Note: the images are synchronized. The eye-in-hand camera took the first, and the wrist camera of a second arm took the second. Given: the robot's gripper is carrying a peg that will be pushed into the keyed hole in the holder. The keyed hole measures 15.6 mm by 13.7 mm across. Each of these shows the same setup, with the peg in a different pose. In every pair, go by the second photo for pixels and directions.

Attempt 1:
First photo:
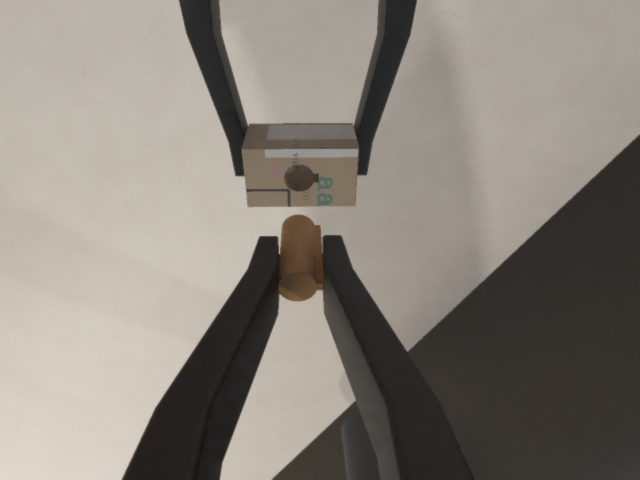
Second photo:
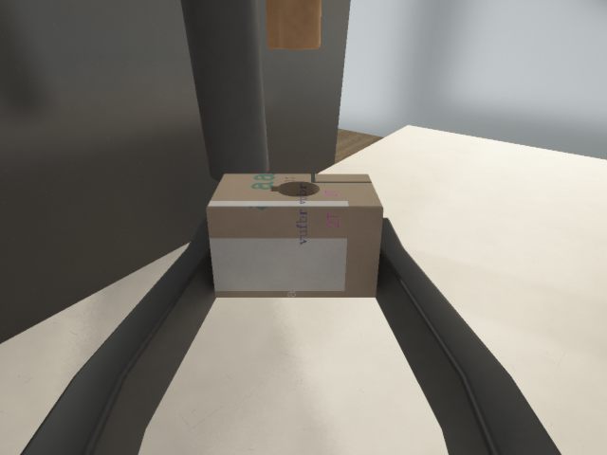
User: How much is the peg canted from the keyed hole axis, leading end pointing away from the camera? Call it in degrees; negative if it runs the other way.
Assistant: 0
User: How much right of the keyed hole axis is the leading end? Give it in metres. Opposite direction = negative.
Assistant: 0.0000
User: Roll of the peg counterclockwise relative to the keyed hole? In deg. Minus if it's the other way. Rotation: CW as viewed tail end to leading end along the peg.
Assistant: 0
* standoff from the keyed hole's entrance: 0.0411 m

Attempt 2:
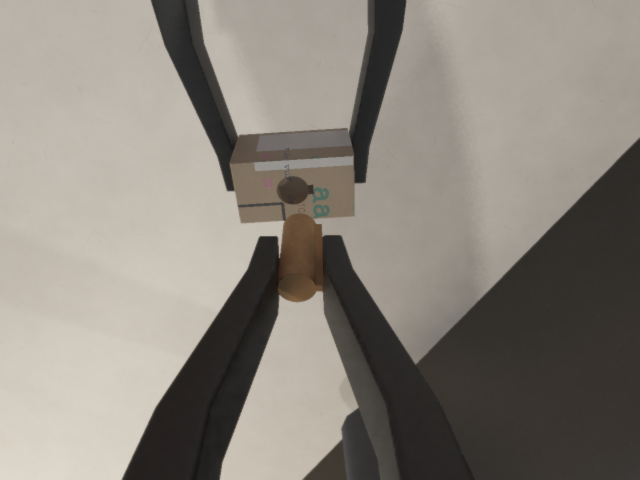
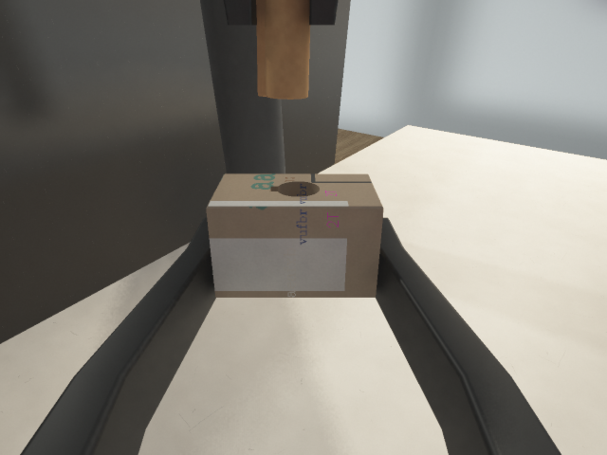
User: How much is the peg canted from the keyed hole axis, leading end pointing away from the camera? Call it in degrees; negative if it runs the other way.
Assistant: -2
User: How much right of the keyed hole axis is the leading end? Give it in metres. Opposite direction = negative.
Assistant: -0.0032
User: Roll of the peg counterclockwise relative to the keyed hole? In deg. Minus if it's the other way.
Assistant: -4
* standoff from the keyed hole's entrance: 0.0282 m

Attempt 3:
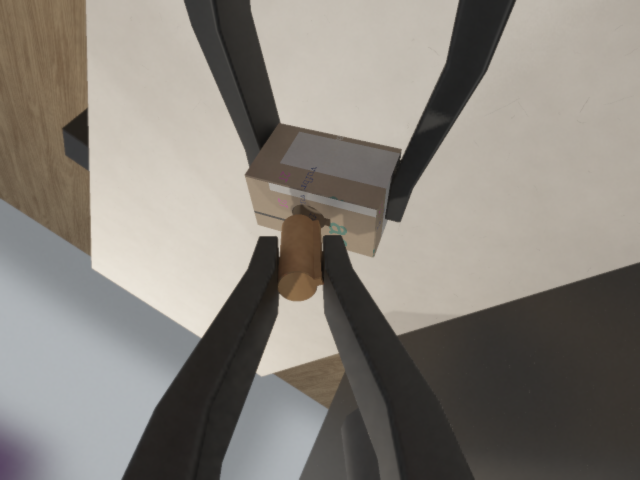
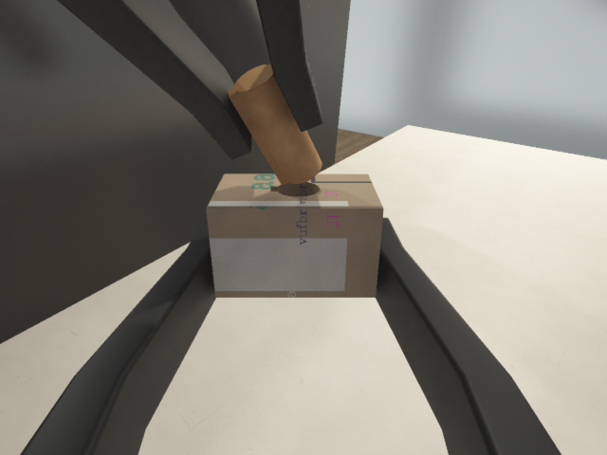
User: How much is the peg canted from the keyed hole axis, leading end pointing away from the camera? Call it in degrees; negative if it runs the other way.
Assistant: 21
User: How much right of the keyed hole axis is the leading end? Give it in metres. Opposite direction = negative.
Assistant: 0.0017
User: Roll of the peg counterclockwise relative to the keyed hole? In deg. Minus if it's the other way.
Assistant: 16
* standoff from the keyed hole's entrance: 0.0060 m

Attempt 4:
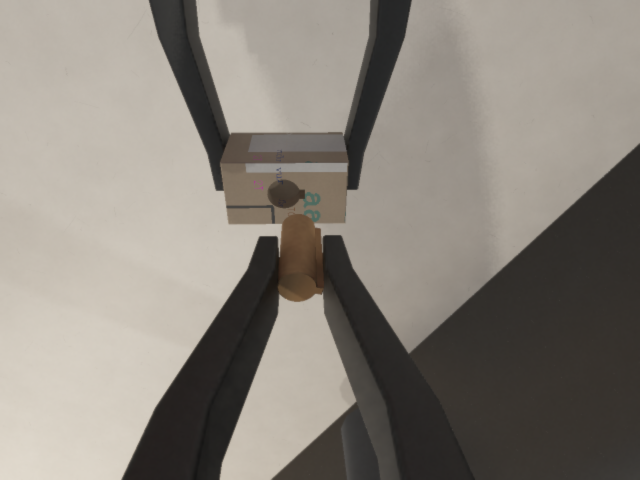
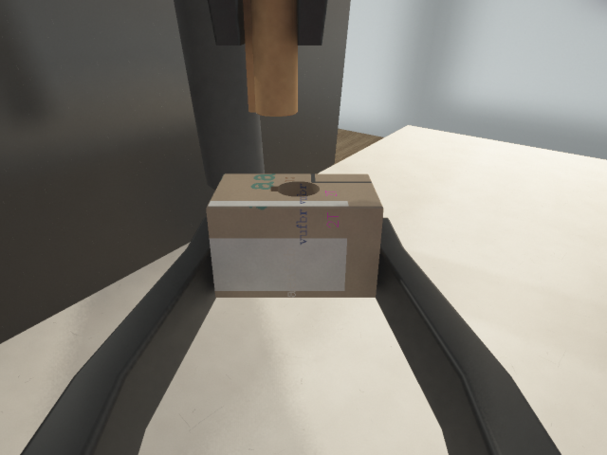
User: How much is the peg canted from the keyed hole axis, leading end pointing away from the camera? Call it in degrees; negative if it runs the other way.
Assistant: 0
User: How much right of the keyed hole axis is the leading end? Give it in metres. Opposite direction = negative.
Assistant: -0.0062
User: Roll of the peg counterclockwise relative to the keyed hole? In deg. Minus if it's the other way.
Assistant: -13
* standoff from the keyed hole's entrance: 0.0236 m
